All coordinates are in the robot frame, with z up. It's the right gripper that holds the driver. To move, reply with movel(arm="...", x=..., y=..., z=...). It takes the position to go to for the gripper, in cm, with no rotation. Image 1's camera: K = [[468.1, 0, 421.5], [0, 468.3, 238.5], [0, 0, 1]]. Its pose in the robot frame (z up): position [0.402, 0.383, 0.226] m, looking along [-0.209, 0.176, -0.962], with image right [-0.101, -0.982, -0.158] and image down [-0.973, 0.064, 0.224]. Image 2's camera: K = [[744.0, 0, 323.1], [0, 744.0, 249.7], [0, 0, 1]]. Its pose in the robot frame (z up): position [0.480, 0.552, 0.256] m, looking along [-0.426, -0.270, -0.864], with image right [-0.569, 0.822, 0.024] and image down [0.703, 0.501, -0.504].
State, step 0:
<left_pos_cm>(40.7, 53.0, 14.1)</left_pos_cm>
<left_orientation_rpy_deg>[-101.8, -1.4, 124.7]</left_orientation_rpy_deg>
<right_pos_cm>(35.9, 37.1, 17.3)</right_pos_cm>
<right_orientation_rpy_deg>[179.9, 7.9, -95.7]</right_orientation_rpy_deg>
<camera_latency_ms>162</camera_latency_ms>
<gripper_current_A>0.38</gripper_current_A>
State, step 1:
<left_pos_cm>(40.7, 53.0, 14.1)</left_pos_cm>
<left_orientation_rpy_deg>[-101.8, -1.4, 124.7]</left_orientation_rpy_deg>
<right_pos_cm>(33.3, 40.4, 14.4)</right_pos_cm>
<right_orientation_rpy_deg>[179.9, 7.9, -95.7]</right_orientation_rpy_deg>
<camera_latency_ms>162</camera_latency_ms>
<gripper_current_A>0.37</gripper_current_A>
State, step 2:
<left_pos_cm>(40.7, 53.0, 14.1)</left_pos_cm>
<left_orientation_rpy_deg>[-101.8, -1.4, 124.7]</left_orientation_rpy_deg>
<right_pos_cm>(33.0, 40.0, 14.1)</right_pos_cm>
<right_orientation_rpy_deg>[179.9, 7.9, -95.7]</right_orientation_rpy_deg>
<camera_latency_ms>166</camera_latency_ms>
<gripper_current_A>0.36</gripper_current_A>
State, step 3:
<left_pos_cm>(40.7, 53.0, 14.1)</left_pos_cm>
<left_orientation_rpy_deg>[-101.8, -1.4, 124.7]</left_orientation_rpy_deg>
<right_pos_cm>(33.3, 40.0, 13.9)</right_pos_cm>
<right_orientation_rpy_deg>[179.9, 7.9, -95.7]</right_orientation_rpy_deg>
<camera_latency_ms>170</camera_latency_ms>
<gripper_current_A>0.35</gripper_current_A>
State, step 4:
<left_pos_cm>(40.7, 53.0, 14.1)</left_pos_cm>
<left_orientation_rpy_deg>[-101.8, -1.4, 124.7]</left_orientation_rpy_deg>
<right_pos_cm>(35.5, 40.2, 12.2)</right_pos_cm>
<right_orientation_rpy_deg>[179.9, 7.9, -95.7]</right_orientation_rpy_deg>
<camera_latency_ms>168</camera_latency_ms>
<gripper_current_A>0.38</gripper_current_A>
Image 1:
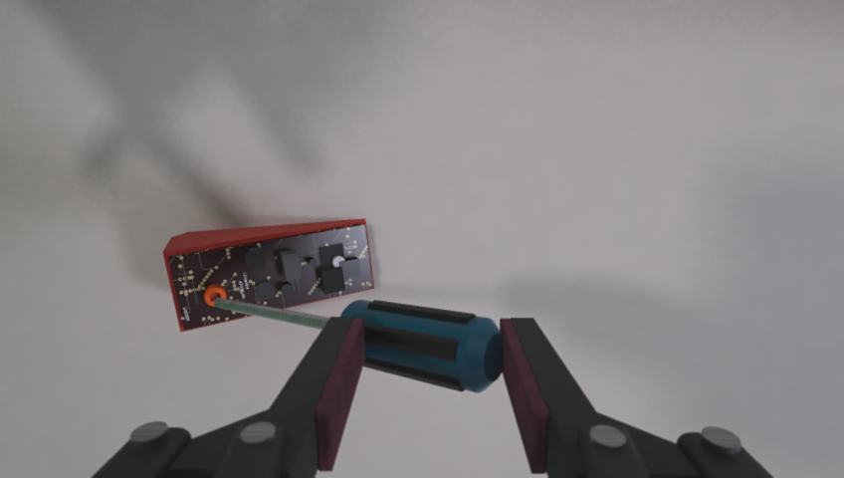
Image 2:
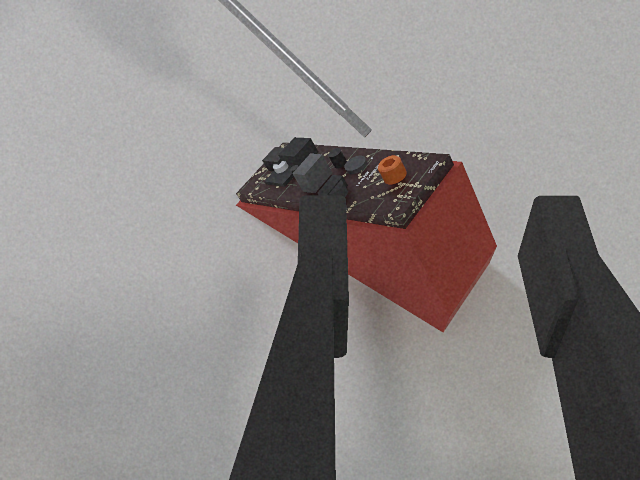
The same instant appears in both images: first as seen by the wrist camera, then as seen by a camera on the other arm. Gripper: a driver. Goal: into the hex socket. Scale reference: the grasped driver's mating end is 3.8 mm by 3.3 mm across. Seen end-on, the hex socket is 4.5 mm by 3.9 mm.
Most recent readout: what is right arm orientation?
[179.9, 7.9, -95.7]
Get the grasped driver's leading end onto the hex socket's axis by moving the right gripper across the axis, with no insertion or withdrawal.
movel(arm="right", x=35.4, y=40.3, z=12.3)
